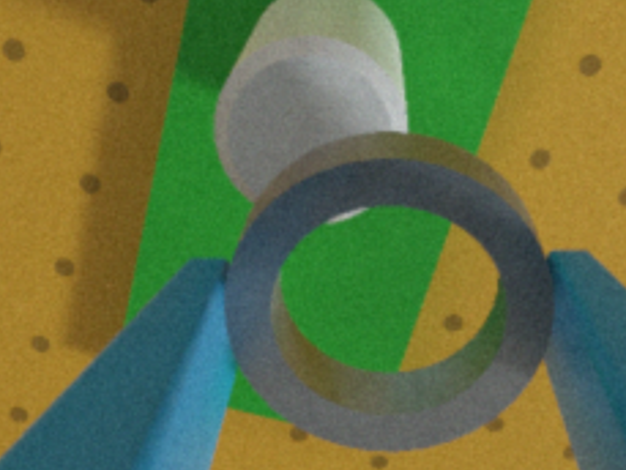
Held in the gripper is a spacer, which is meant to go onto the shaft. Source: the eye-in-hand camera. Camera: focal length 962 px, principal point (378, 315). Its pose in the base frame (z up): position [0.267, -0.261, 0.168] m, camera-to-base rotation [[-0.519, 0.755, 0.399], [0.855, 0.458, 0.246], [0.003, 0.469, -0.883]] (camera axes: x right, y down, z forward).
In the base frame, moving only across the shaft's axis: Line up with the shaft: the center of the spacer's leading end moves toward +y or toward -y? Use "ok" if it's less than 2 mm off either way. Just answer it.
-y

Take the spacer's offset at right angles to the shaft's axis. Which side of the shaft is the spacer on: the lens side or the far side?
the far side

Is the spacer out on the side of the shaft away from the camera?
Yes

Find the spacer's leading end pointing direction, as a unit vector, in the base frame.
[0.00, 0.02, -1.00]

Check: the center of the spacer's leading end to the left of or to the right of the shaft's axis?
Right

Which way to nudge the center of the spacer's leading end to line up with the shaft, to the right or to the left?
Left

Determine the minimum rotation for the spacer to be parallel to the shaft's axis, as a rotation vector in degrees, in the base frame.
[-1, 0, 0]

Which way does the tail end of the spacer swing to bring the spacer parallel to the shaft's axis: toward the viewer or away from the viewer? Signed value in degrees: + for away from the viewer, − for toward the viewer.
0.2

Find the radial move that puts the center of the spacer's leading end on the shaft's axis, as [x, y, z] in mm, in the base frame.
[-6.6, -15.6, 0.0]
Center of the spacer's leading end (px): (388, 279)
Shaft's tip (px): (310, 139)
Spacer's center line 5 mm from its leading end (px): (388, 297)
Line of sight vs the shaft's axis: 18.0 deg
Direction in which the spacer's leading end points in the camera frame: [0.01, -0.47, 0.88]
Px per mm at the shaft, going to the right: 7.9
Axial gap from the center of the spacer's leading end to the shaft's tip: 13 mm
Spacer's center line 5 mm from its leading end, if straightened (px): (389, 297)
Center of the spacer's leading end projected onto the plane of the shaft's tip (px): (387, 238)
